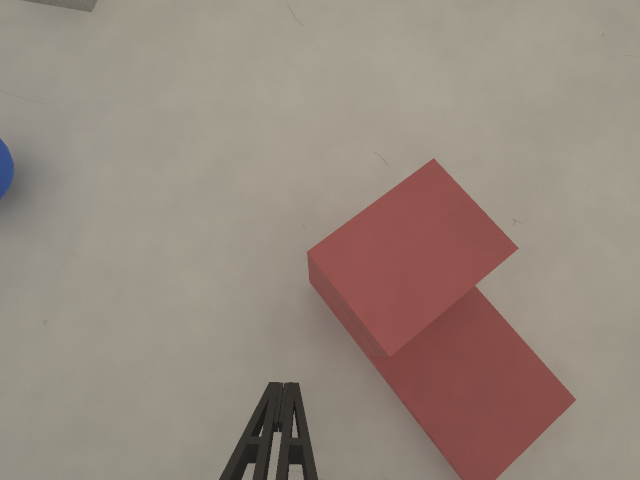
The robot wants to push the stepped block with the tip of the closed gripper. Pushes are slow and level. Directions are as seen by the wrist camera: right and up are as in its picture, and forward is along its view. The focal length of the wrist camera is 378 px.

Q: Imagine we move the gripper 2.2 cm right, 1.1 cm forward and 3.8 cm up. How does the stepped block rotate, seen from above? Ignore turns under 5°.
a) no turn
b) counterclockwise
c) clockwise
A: c
